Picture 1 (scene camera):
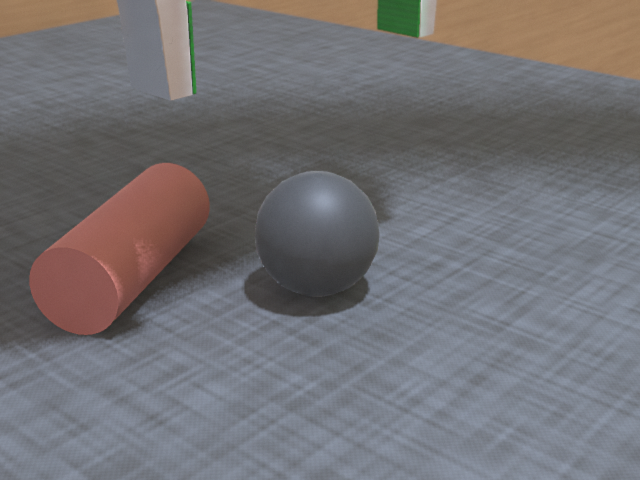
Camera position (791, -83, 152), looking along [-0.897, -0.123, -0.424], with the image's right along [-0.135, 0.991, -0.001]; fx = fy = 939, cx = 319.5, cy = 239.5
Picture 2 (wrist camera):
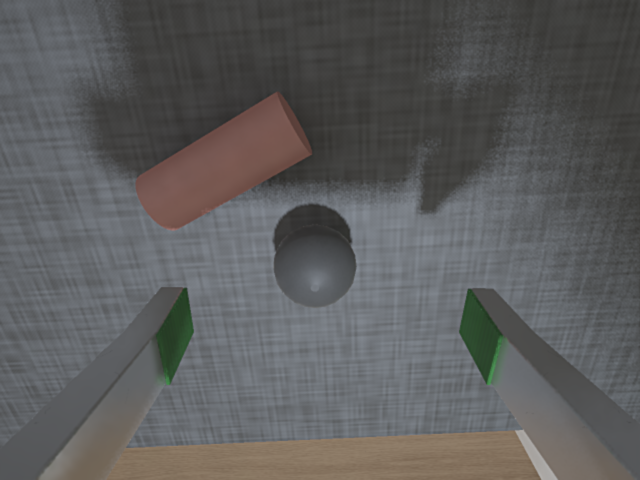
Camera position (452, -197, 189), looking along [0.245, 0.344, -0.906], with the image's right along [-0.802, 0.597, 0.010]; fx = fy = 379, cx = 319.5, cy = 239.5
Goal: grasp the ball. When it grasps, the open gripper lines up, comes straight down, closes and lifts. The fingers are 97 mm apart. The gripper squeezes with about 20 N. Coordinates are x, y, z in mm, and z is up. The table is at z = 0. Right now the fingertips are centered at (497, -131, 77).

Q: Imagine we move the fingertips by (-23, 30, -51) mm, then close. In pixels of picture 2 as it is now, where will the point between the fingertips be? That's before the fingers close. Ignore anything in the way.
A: (397, 266)

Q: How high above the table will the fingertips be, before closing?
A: 26 mm

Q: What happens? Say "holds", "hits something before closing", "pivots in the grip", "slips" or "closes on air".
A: hits something before closing
